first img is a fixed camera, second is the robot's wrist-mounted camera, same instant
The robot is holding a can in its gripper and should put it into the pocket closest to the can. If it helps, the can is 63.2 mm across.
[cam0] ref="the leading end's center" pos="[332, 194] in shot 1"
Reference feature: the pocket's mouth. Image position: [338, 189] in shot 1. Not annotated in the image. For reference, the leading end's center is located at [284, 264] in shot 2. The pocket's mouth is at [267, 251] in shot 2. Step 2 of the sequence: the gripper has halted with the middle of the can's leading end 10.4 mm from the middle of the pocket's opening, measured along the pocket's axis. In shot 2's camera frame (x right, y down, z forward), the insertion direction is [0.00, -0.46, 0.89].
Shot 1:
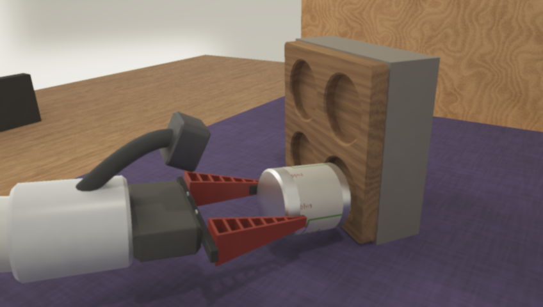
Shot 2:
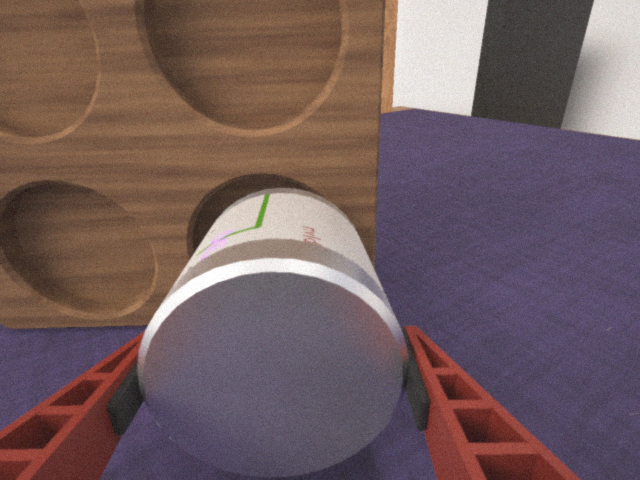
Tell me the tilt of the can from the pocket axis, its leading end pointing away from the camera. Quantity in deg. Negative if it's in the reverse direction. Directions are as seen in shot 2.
7

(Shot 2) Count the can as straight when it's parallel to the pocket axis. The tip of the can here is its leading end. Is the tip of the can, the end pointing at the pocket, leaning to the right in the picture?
No

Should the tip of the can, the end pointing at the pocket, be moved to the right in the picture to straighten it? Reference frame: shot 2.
Yes
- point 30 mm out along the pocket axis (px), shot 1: [311, 194]
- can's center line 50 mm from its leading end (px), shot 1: [287, 201]
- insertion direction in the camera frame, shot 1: [0.93, -0.16, 0.34]
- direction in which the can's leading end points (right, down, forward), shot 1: [0.90, -0.08, 0.43]
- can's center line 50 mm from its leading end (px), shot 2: [279, 340]
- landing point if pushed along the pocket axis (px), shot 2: [286, 251]
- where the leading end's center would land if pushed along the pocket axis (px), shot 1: [342, 192]
